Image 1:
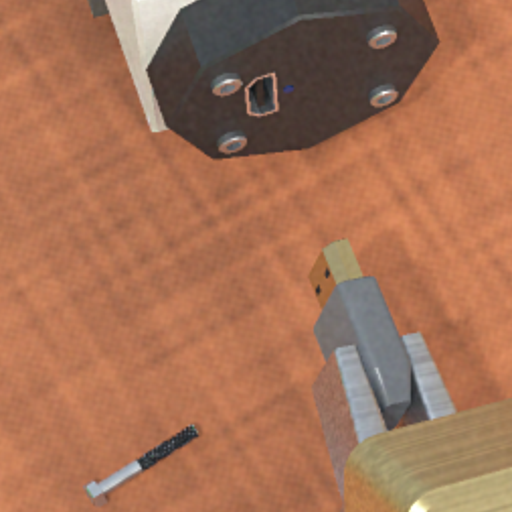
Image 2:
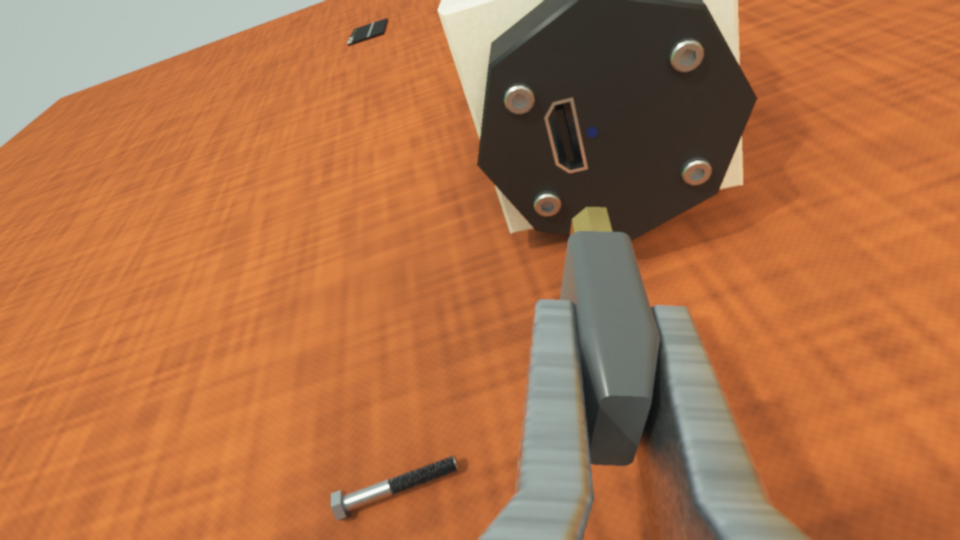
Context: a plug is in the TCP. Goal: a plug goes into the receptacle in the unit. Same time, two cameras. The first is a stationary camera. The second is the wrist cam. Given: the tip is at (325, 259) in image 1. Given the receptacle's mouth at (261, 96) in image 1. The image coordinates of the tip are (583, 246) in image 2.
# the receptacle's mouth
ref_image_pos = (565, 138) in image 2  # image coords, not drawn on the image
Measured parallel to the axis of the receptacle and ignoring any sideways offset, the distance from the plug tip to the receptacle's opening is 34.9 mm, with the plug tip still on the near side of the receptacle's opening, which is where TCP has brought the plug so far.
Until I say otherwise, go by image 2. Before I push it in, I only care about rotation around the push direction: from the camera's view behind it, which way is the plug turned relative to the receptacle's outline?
Clockwise

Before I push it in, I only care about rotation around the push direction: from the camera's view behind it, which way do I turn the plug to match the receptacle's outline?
Counterclockwise

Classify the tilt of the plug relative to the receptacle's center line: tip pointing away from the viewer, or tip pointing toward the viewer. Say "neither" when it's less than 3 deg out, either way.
neither

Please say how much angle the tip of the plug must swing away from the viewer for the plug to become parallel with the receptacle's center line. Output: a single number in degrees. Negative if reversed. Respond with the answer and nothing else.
-1

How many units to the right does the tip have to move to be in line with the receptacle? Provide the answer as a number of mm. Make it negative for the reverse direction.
-1

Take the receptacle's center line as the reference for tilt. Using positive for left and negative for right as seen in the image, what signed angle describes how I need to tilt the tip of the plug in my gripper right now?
-2°

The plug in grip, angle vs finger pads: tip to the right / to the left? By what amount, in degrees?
Left, 1 deg
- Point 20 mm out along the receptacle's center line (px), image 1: (295, 189)
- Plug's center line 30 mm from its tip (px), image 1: (384, 403)
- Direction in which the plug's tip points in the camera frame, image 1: [-0.37, -0.85, 0.37]
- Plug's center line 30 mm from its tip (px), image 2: (613, 410)
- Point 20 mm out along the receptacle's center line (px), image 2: (571, 193)
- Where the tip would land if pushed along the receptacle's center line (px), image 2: (569, 138)
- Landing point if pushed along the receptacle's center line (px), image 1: (265, 95)
